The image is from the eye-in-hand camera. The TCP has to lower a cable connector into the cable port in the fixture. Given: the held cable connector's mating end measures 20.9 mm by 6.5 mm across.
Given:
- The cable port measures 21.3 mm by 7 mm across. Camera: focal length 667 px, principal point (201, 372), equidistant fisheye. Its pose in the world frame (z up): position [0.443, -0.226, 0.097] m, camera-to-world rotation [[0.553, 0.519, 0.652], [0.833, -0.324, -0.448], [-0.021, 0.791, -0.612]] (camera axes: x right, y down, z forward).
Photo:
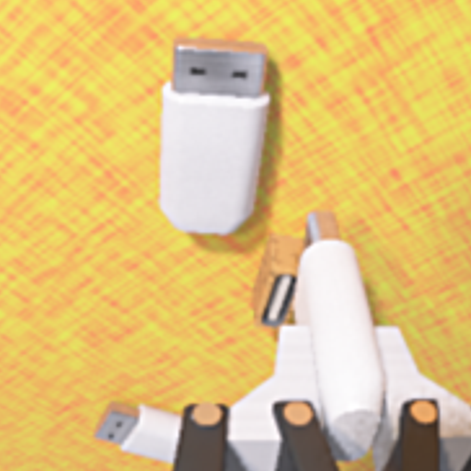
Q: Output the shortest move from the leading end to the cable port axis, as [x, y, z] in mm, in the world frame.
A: [25.6, -22.8, 0.0]
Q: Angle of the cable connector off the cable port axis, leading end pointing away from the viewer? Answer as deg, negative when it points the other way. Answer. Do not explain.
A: 0
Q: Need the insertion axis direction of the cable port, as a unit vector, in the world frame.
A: [0.00, 0.00, -1.00]
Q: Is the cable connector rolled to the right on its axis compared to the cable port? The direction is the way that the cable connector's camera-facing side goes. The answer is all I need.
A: No
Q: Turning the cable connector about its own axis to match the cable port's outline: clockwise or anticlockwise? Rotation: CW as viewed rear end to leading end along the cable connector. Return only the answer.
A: Clockwise
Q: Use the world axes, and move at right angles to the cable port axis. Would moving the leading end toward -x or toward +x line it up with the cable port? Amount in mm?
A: 25.6 mm +x
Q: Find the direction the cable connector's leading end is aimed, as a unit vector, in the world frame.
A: [-0.01, -0.03, -1.00]
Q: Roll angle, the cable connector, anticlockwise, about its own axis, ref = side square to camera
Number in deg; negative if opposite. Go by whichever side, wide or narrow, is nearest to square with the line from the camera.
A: -16
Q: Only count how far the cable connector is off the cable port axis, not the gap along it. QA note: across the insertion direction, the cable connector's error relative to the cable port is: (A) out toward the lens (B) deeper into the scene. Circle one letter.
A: A
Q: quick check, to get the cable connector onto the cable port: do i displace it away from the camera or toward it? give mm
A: away from the camera, 32.5 mm
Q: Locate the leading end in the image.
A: (317, 245)
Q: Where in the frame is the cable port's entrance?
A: (279, 301)
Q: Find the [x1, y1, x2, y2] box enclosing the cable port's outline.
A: [258, 272, 301, 327]
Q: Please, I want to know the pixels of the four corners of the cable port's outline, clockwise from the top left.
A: (276, 272), (301, 276), (282, 327), (258, 324)
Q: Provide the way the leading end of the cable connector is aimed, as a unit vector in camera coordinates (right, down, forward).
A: [-0.01, -0.79, 0.62]
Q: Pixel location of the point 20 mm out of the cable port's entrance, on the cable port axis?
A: (283, 356)
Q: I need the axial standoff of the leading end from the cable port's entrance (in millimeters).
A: 14.7
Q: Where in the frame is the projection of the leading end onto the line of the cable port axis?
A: (282, 341)
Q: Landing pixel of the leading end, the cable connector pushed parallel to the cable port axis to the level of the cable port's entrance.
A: (310, 206)
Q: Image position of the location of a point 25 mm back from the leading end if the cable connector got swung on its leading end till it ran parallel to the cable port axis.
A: (328, 327)
